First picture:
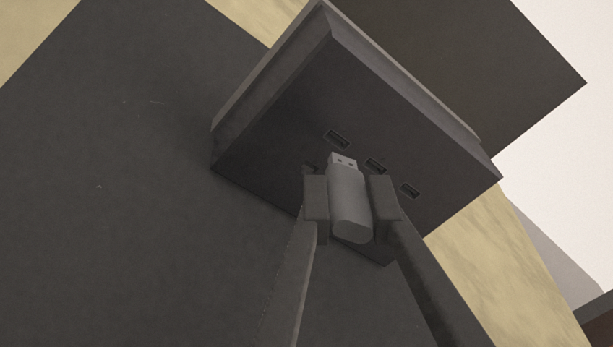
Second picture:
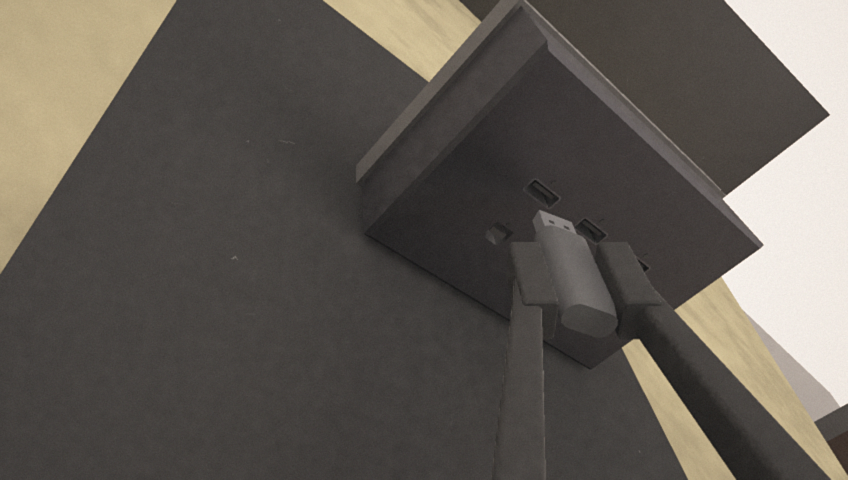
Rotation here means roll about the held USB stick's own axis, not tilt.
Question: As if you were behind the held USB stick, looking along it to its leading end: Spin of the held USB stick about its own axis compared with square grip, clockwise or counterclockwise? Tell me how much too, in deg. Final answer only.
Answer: Clockwise, 23°

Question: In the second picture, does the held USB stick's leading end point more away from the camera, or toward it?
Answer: Away
